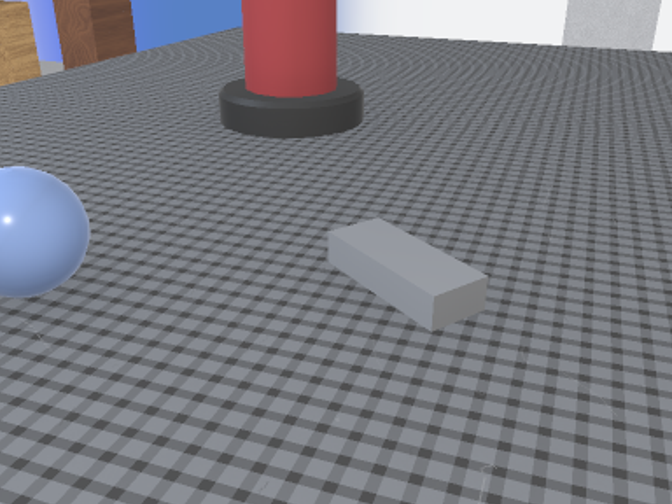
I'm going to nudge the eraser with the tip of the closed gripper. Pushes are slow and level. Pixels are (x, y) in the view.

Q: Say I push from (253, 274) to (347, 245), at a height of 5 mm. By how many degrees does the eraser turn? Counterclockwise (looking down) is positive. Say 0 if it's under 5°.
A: -25
